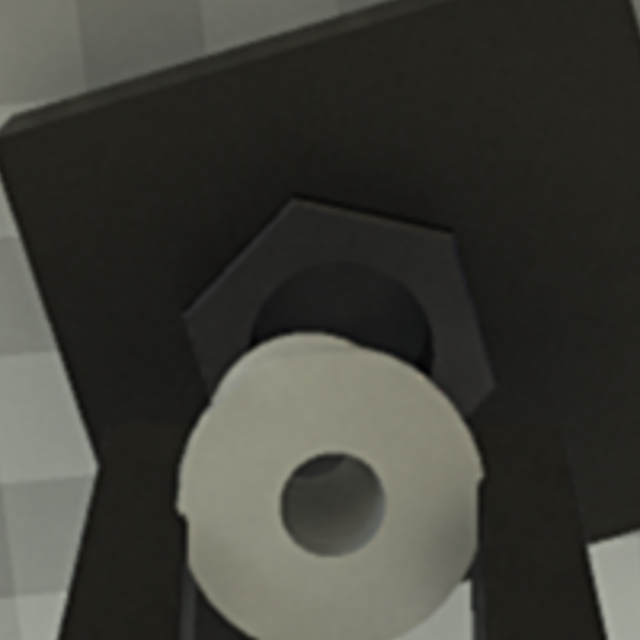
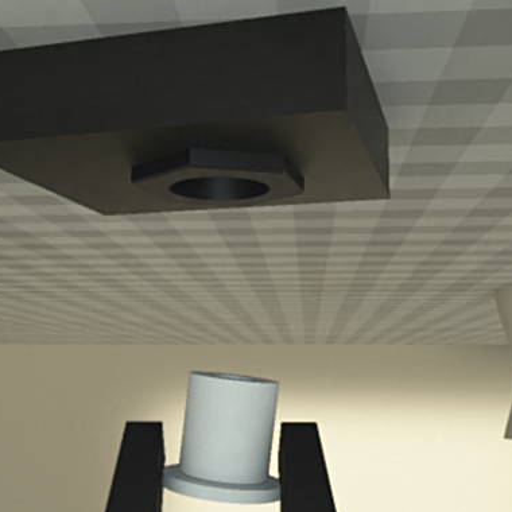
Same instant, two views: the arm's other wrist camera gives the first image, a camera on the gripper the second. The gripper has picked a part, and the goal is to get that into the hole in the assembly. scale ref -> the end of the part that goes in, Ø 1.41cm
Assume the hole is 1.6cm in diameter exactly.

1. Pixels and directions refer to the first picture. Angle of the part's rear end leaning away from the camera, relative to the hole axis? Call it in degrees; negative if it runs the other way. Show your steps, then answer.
Leading end at (306,432)
10 mm back along its center line: (321,471)
If it were straight, that would be at (304,483)
The difference has a component of 11.1 px toward the camera
At about 14.65 px/mm, that's 11.1 / 14.65 = 0.8 mm
Its rear end leans asin(0.8 / 10) = 5° that way, so its leading end points away from the camera
Final answer: -5
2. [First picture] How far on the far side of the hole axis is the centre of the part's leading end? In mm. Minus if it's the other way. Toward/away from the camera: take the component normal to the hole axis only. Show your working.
The first picture: leading end at (306,432), hole at (341,352)
The second picture: leading end at (234,377), hole at (219,189)
Let g be the gap along the axis, d the offset away from the first picture's camera, and s the offset to the right in the first picture
s ≈ -2.6 mm
In the first picture it looks 5.6 mm out along the axis: 0.29 g + 0.96 d + 0.03 s = 5.6
In the second picture it looks 29.2 mm out along the axis: 0.97 g - 0.23 d = 29.2
Solving: g = 29.4 mm, d = -3.0 mm
Final answer: -3.0
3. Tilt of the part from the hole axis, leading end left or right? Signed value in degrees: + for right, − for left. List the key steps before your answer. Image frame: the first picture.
Leading end at (306,432)
10 mm back along its center line: (321,471)
If it were straight, that would be at (304,483)
The difference has a component of 16.5 px right
At about 15.28 px/mm, that's 16.5 / 15.28 = 1.1 mm
Its rear end leans asin(1.1 / 10) = 6° that way, so its leading end points left
Final answer: -6
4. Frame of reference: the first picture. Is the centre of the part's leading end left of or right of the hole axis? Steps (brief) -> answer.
Leading end at (306,432), hole at (341,352)
Gap along the axis ≈ 29.3 mm
Pushed straight in, it lands at (312,318)
Its miss has a component of 29.9 px left
Scale that way ≈ 11.65 px/mm
Offset = 29.9 / 11.65 = 2.6 mm
Final answer: left
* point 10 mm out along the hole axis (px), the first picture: (341,388)
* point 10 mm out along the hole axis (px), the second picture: (219,252)
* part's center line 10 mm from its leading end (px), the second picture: (227,441)
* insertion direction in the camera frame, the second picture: [0.01, -0.99, 0.14]
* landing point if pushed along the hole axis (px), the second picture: (235,193)
